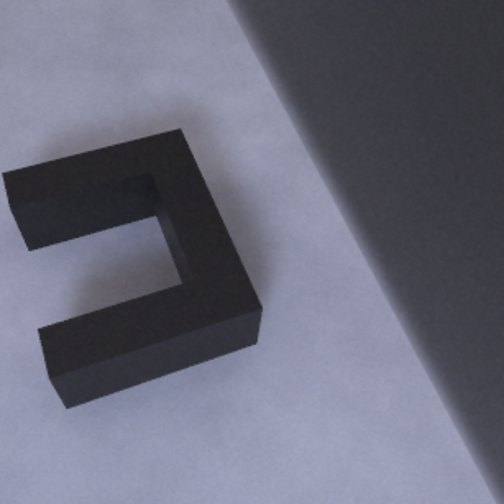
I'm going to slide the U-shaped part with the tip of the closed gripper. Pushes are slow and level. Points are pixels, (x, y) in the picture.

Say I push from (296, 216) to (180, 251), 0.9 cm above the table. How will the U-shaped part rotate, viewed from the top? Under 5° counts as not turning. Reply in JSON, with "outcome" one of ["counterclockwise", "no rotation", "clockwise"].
{"outcome": "no rotation"}
